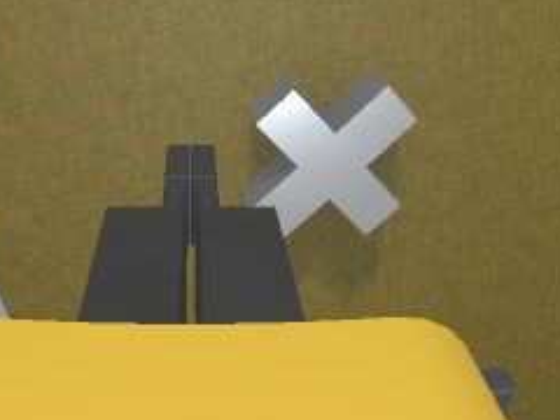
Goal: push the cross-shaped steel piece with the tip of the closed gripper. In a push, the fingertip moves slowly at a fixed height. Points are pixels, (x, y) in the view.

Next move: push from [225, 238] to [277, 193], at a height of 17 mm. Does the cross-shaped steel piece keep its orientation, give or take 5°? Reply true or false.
true
